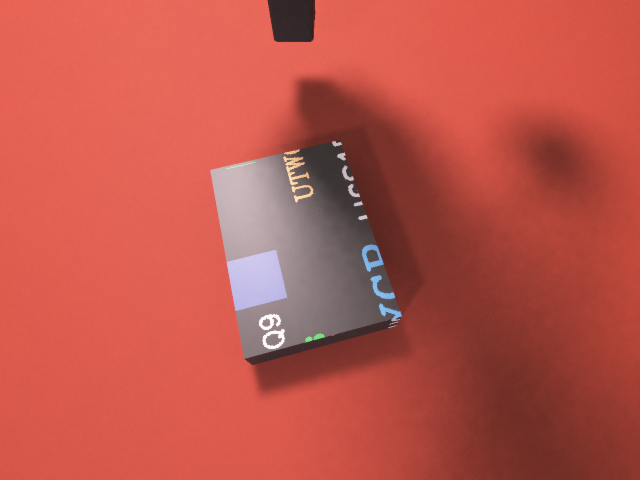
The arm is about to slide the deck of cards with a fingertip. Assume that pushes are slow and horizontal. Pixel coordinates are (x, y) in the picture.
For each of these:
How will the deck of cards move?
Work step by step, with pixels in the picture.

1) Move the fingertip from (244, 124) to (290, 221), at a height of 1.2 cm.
Center of mass: (299, 245)
The line of the push goes through the center of mass.
That leaves almost no lever to turn it.
Answer: It slides along with almost no turn.
